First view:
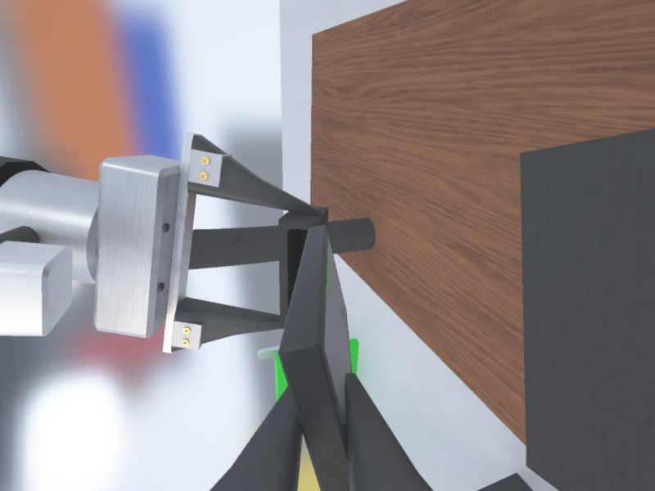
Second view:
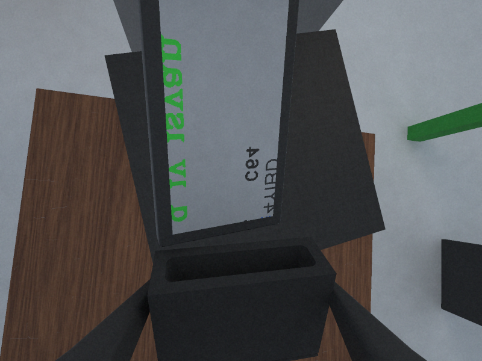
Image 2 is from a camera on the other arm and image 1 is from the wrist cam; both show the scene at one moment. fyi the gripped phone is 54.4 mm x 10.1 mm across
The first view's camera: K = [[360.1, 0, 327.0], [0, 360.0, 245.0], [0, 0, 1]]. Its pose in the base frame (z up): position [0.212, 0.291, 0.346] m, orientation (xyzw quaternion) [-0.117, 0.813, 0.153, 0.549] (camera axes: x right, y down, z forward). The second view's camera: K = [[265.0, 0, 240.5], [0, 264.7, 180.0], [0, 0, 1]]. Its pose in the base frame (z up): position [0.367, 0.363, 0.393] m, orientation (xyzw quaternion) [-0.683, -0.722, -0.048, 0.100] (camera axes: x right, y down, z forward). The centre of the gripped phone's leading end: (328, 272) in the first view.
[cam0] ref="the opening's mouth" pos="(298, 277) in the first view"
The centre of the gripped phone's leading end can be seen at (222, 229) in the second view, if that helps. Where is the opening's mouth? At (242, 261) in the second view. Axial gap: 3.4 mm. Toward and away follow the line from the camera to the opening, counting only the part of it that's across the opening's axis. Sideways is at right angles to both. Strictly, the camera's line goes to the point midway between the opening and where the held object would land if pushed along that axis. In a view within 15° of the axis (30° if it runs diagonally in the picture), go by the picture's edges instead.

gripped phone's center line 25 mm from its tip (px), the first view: (327, 290)
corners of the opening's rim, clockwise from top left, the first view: (287, 228), (310, 229), (309, 323), (288, 321)
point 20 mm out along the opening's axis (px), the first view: (291, 290)
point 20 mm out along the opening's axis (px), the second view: (243, 217)
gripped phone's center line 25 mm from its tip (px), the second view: (222, 175)
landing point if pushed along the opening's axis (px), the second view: (222, 236)
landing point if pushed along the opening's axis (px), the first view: (328, 270)
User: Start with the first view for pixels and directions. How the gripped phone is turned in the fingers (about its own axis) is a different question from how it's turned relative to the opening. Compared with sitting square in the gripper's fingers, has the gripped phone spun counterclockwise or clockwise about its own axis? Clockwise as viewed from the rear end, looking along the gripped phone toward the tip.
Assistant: counterclockwise
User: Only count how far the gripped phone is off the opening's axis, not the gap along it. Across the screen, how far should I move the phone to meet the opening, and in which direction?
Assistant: 14 mm to the left
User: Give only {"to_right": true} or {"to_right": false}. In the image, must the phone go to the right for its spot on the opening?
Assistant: {"to_right": false}
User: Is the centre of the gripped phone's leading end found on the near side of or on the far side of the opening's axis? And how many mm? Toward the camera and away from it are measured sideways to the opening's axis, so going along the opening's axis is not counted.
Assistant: 12 mm to the near side
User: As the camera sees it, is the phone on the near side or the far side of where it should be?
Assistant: the near side
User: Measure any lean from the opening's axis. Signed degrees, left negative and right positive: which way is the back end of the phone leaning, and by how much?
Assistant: +6°
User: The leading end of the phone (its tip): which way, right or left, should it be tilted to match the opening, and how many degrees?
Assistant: Right, 6°
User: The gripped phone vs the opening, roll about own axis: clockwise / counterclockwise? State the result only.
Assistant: counterclockwise
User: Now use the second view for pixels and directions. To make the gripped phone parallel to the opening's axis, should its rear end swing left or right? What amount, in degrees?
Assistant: 0°
